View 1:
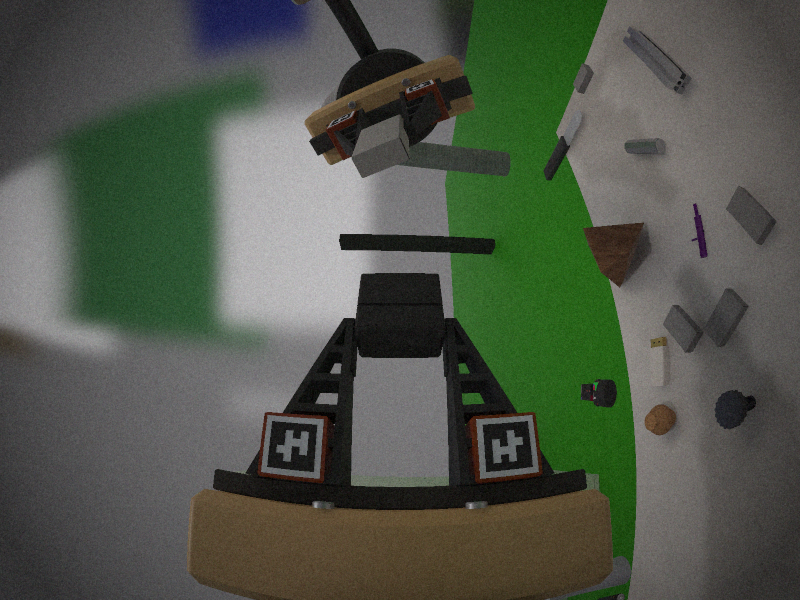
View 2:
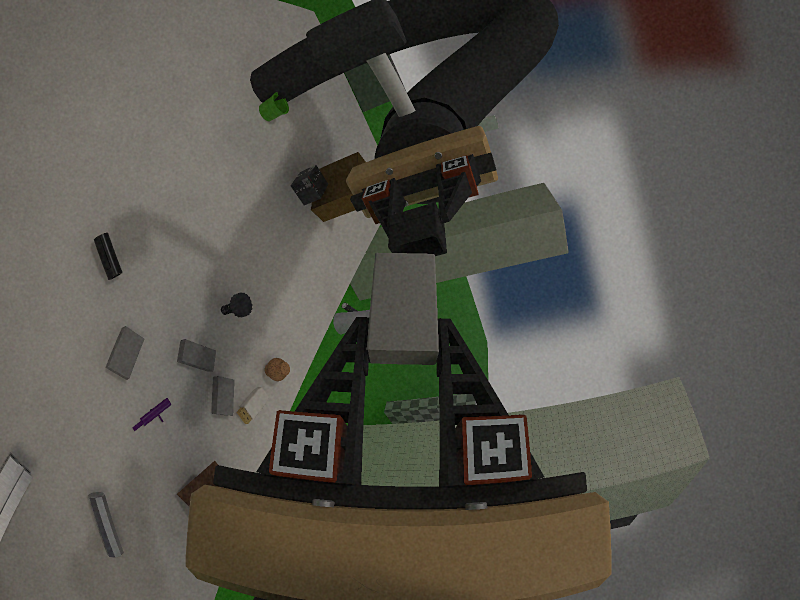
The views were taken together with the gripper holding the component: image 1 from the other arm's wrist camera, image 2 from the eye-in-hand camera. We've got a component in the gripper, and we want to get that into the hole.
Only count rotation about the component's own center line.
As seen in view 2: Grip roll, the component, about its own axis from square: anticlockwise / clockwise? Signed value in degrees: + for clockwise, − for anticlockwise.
0
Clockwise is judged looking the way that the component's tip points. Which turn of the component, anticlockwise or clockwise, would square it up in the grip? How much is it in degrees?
0°
